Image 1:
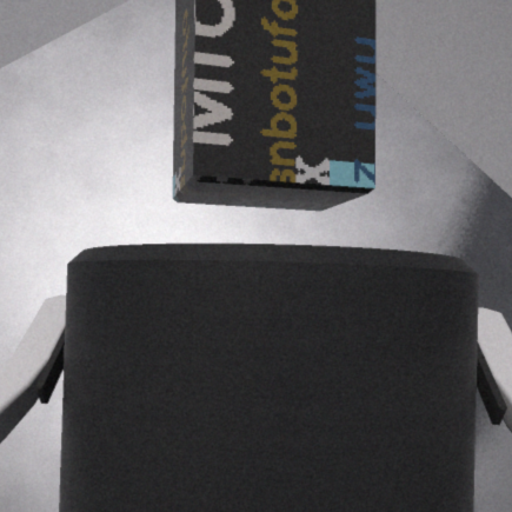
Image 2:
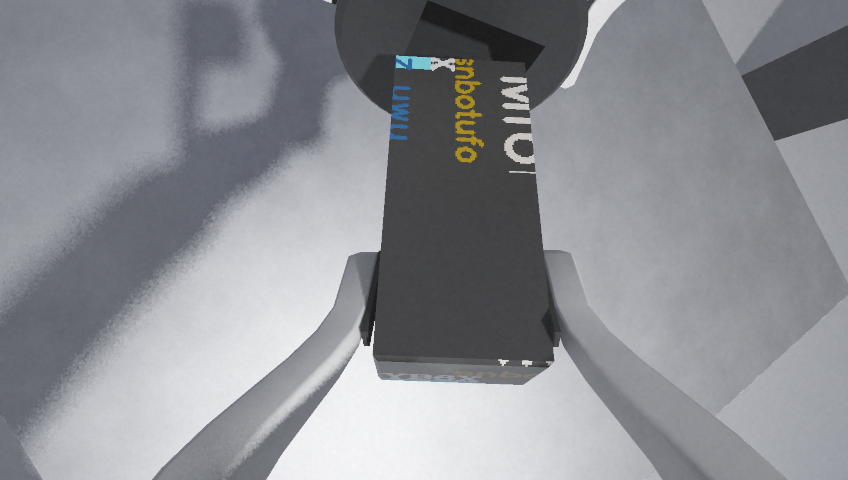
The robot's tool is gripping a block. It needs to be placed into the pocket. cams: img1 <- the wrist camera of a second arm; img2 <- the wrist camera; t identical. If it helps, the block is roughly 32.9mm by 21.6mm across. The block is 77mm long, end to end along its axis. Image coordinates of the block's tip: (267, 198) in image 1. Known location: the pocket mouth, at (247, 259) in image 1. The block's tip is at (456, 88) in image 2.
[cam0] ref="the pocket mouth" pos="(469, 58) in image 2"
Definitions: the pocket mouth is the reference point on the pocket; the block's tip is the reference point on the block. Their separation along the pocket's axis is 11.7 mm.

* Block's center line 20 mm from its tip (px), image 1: (268, 94)
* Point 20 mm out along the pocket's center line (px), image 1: (250, 152)
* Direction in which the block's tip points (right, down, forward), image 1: [-0.01, 1.00, -0.03]
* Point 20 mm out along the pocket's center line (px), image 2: (469, 110)
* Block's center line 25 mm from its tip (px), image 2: (456, 161)
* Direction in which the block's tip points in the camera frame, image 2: [0.03, -0.89, 0.45]
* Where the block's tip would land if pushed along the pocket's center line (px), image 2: (456, 58)
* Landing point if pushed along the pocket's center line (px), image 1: (265, 260)
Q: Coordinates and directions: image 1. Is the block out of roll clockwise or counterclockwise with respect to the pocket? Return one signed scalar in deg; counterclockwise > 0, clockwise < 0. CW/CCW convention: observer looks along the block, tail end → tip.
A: 19
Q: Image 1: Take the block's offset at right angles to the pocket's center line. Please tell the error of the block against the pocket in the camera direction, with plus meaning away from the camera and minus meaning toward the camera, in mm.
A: +1 mm
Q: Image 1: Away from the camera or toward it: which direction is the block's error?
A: Away from the camera.
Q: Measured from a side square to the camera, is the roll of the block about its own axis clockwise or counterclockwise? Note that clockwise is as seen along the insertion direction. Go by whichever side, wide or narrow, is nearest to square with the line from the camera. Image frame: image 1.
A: Counterclockwise
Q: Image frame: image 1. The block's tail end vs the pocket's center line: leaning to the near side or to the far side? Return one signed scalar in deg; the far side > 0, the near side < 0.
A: 1
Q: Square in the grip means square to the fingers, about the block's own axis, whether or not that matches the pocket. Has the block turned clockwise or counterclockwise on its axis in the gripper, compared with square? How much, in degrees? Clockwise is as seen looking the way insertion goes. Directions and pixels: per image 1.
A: 7° clockwise
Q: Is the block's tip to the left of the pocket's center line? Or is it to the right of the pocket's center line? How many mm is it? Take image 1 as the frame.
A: 3 mm right
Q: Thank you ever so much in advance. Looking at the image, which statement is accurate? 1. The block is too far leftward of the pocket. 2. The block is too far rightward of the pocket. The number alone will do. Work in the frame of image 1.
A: 2
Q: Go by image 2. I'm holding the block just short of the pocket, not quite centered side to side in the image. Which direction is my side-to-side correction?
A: Rightward.
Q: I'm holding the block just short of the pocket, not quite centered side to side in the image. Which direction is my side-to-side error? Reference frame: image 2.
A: Leftward.
